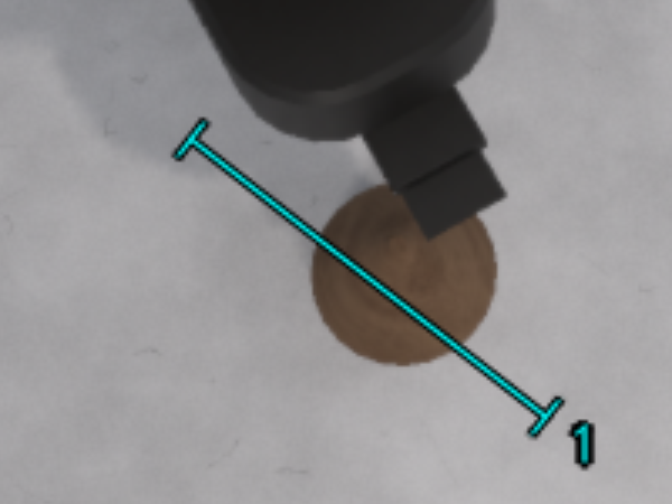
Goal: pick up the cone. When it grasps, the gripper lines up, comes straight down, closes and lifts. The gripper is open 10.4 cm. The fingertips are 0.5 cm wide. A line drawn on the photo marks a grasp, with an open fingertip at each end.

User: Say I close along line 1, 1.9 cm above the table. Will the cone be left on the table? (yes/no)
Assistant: yes
